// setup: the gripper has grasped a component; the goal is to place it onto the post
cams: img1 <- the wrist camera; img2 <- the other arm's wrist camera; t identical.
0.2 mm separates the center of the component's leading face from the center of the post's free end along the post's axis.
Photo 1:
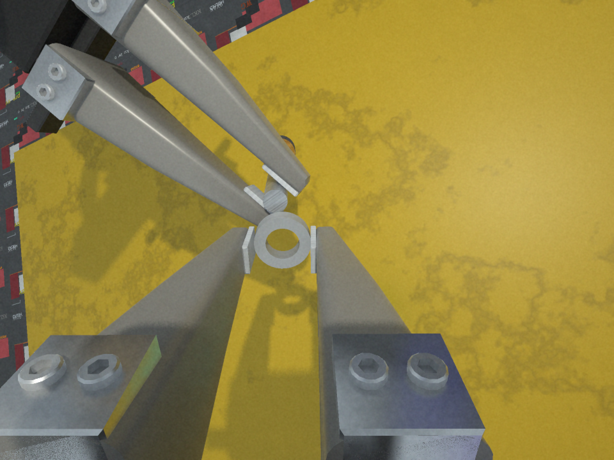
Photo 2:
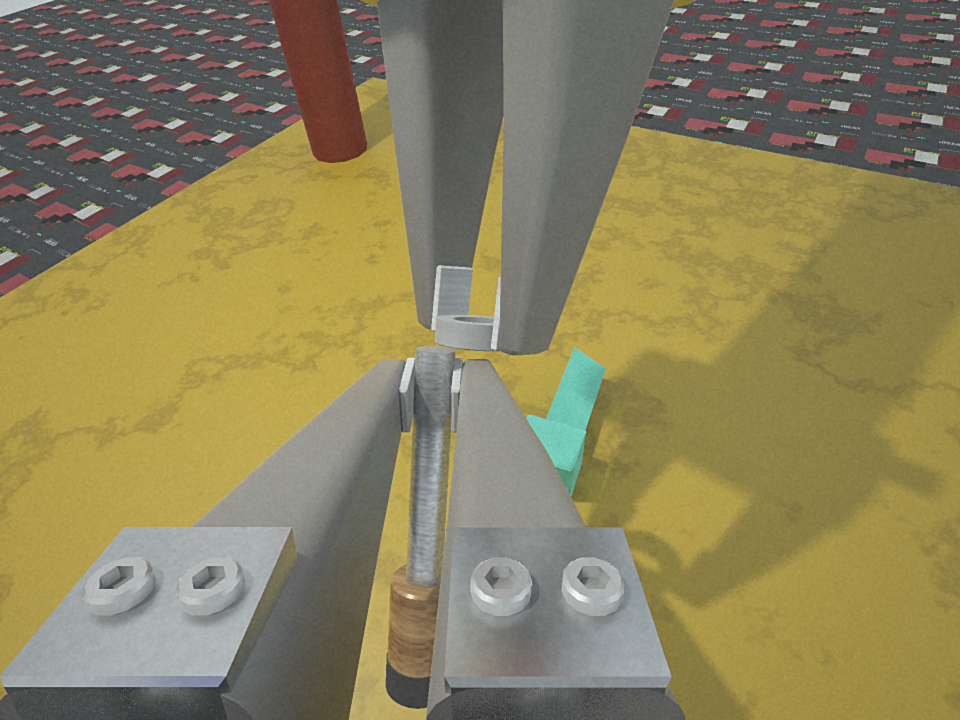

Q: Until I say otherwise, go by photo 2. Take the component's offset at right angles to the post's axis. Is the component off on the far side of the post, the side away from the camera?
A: Yes

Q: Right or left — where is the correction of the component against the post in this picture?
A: Left

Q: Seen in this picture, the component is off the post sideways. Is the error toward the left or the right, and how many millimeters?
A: Toward the right, 9.6 mm
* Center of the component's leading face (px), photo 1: (282, 236)
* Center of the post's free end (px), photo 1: (275, 201)
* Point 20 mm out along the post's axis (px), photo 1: (272, 223)
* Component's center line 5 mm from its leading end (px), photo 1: (282, 242)
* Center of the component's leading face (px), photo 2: (477, 344)
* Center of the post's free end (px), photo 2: (435, 349)
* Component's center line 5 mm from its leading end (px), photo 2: (478, 324)
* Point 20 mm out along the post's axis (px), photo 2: (440, 260)
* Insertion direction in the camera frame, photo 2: [-0.06, 0.98, 0.18]
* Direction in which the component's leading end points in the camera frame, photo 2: [-0.06, 0.98, 0.18]
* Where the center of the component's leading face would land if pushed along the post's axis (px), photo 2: (476, 344)
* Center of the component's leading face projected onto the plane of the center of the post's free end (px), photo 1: (282, 236)

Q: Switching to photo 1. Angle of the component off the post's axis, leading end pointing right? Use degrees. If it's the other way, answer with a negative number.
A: 0
